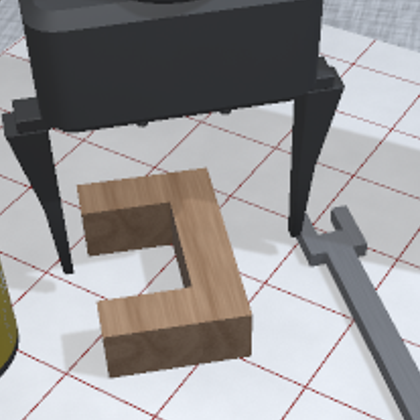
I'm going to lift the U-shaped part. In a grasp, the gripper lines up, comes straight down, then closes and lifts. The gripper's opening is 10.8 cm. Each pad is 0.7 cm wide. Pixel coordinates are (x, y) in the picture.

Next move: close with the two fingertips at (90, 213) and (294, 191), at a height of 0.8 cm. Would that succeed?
No.
